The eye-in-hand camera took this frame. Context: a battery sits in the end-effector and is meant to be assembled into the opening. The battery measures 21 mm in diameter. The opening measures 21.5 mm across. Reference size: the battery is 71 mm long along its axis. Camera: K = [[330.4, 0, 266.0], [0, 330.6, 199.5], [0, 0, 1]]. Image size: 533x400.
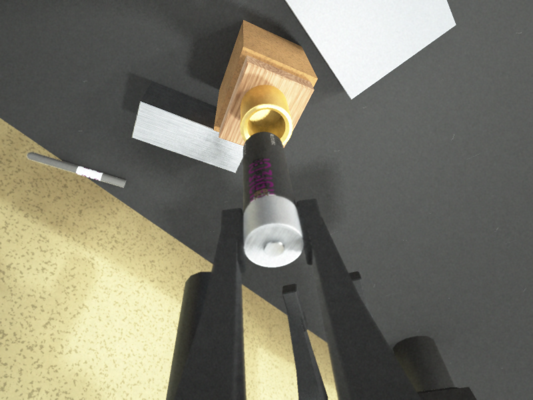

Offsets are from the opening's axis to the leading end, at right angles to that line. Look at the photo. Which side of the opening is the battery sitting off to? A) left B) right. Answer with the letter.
A
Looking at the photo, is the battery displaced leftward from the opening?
Yes
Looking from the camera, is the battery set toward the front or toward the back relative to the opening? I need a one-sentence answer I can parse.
It is set toward the back.
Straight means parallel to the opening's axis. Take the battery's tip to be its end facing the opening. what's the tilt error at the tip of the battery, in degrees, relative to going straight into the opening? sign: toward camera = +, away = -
-3°
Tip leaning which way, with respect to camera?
Away from the camera.
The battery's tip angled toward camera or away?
away
